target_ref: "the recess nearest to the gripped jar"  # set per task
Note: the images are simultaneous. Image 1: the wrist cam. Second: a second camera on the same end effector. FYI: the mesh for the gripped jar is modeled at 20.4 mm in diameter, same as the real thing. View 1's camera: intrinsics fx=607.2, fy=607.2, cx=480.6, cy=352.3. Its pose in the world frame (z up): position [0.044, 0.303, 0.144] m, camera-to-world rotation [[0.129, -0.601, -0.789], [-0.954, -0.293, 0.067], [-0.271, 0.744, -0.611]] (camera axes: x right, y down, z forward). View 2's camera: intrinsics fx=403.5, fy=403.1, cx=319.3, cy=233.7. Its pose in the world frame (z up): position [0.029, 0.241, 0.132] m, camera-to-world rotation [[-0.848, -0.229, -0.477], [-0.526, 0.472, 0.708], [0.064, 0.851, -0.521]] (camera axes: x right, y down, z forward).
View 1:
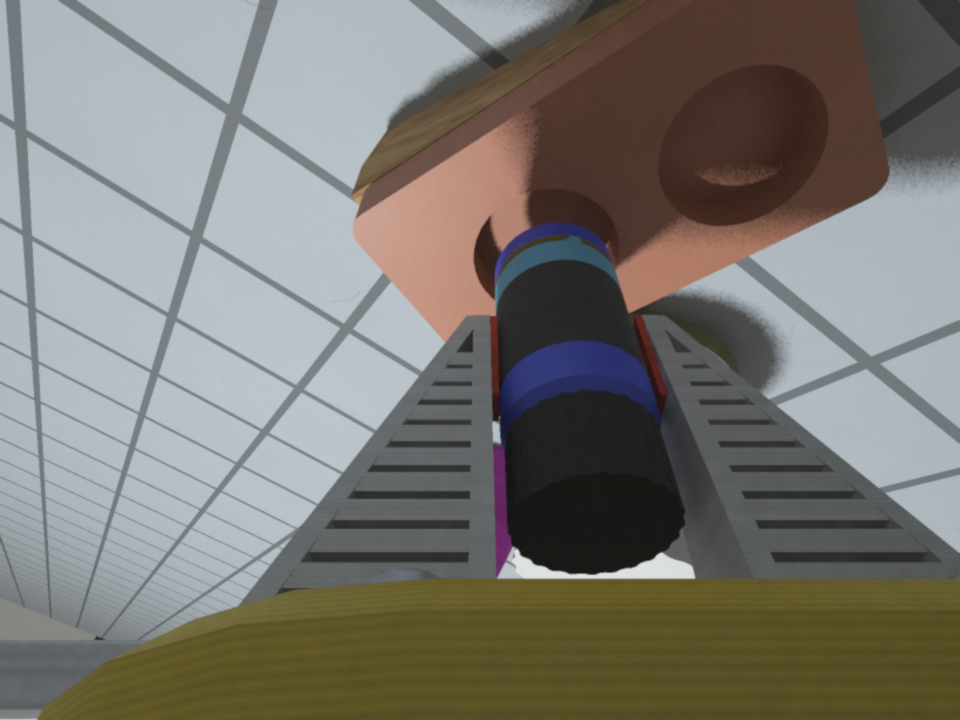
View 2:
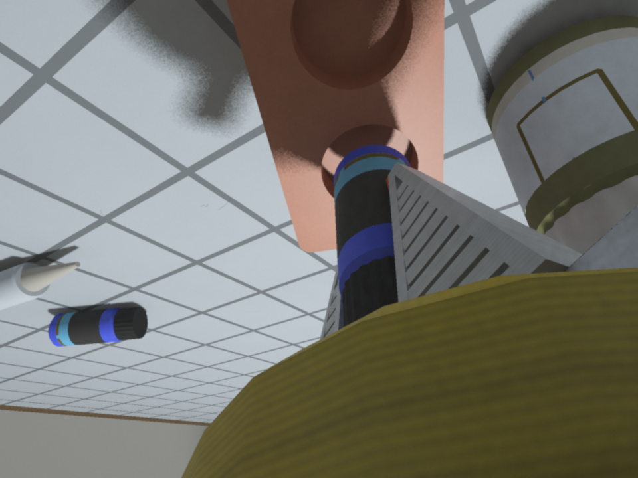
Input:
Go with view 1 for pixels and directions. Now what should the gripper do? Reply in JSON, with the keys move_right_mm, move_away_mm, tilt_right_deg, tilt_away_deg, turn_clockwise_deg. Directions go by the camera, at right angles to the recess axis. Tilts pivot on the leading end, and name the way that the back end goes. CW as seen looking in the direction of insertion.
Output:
{"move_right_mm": -0.7, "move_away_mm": -0.1, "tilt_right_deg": 0, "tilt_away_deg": 0, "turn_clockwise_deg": 0}
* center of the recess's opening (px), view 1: (546, 257)
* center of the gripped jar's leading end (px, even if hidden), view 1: (552, 269)
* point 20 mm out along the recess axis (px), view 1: (557, 323)
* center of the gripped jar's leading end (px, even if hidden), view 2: (371, 176)
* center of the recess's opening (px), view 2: (369, 170)
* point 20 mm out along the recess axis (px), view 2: (377, 213)
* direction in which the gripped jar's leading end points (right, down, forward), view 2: [0.00, -0.64, 0.77]
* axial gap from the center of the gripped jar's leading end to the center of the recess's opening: 0.41 cm
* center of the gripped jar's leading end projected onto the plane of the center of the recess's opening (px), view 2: (370, 168)
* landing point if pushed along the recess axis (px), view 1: (550, 257)
